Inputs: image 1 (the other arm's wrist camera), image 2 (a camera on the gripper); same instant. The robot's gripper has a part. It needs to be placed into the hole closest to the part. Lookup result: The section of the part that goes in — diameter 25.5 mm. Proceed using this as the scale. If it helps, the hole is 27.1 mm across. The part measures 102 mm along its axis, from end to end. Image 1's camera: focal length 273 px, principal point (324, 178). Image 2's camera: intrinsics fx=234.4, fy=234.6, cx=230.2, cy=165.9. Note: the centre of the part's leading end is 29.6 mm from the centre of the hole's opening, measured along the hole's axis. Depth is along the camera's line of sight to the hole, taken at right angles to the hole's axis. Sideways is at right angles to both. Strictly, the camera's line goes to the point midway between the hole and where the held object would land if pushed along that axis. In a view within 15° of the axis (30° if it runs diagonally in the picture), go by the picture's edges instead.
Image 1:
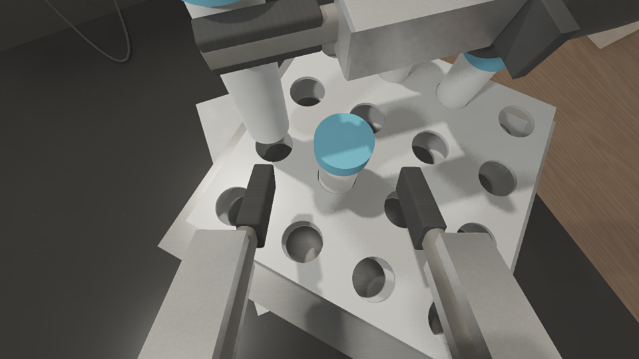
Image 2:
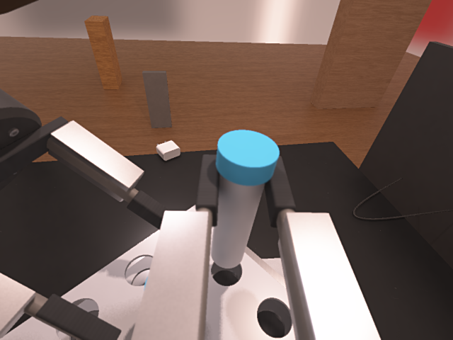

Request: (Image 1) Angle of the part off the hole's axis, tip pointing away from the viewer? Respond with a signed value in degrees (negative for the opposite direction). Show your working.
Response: Tip at (268, 126)
30 mm back along its center line: (258, 95)
If it were straight, that would be at (258, 97)
The difference has a component of 2.3 px away from the viewer
At about 1.69 px/mm, that's 2.3 / 1.69 = 1.4 mm
Its top leans asin(1.4 / 30) = 3° that way, so its tip points toward the viewer
=> -3
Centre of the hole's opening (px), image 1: (274, 144)
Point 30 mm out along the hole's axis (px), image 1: (266, 123)
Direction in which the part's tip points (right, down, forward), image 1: [-0.01, 0.35, 0.94]
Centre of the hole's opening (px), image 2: (226, 270)
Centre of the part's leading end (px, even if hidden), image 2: (226, 252)
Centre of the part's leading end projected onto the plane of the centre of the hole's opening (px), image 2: (224, 271)
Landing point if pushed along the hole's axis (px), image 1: (275, 146)
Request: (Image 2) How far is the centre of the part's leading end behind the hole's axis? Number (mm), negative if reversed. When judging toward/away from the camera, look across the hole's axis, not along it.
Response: -1.1
